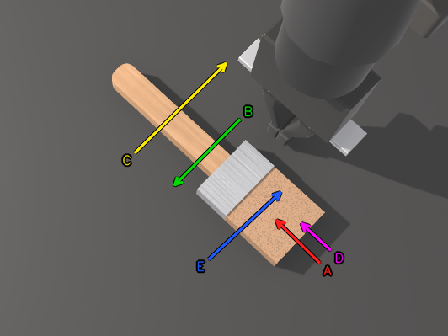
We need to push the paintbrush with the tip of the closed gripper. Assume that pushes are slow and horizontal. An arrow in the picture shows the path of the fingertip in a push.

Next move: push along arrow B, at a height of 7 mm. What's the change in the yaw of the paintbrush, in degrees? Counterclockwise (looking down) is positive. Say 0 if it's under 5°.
33
